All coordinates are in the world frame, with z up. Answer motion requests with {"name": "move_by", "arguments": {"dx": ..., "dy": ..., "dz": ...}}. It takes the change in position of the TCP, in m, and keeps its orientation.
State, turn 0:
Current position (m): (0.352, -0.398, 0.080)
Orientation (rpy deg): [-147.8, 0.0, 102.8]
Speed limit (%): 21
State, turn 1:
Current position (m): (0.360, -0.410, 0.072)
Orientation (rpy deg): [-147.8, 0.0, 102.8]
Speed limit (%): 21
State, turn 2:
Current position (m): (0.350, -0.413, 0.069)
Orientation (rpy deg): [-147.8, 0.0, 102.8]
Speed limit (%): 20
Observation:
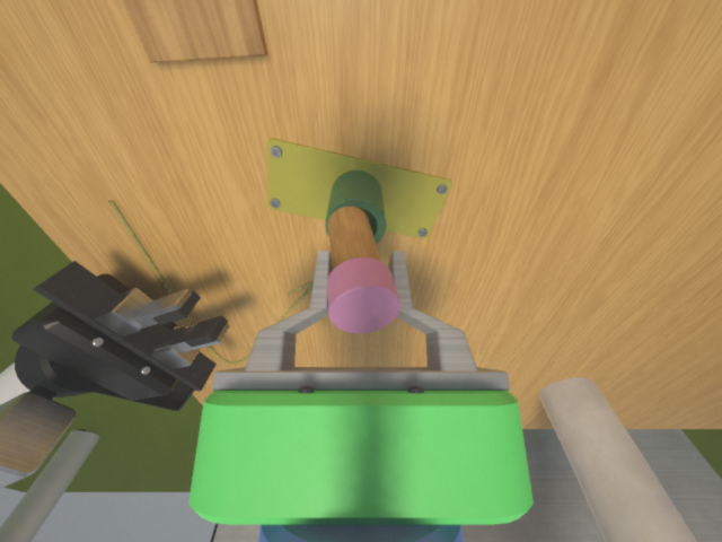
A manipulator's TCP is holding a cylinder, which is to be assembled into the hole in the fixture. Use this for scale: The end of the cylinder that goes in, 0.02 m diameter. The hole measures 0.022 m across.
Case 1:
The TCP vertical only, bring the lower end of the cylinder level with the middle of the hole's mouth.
{"name": "move_by", "arguments": {"dx": 0.000, "dy": 0.000, "dz": -0.002}}

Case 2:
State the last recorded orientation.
[-147.8, 0.0, 102.8]

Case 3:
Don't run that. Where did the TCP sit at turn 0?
(0.352, -0.398, 0.080)
